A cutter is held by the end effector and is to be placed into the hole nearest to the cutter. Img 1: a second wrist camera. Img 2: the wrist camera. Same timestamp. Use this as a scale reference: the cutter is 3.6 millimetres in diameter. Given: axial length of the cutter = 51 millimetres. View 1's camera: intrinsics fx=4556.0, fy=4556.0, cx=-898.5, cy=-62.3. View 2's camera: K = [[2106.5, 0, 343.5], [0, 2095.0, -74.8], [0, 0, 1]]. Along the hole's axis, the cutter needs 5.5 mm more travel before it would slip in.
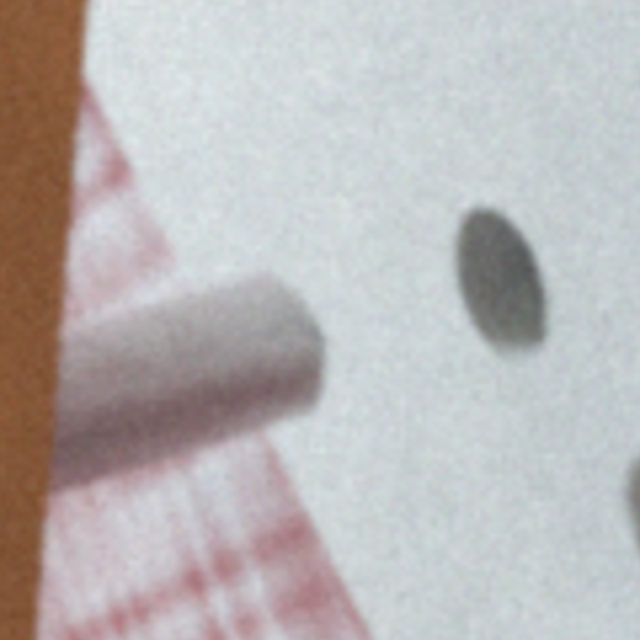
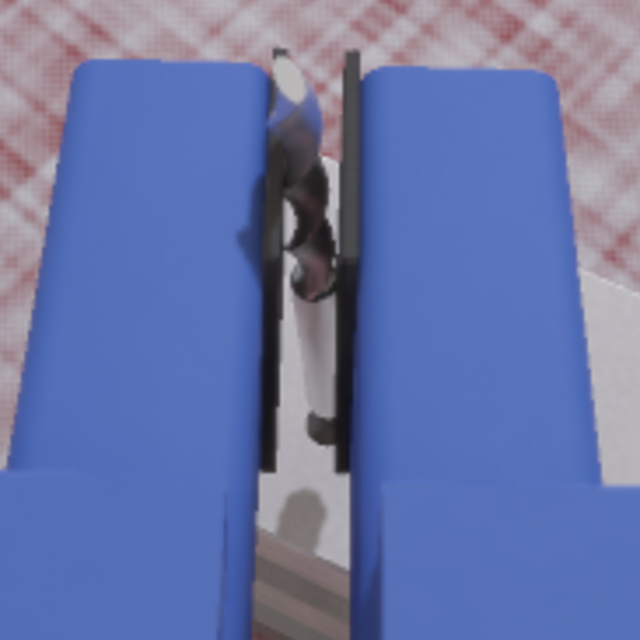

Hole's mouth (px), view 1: [500, 285]
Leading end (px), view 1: [295, 337]
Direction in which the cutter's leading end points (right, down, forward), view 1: [0.94, -0.26, 0.21]
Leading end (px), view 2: [329, 399]
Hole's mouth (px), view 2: [328, 424]
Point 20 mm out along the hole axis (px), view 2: [333, 326]
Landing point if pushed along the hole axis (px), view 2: [328, 424]
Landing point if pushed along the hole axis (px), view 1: [500, 284]

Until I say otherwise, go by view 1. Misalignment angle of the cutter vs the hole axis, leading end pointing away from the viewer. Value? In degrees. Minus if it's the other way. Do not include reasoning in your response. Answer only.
-2.5

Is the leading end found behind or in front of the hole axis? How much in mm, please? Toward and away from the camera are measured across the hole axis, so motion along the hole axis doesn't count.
0 mm

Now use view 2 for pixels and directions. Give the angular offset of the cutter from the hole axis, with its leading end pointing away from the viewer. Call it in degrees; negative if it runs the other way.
0.2

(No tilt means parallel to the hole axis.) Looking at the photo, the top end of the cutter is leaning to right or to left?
left

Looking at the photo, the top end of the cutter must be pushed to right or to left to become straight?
right
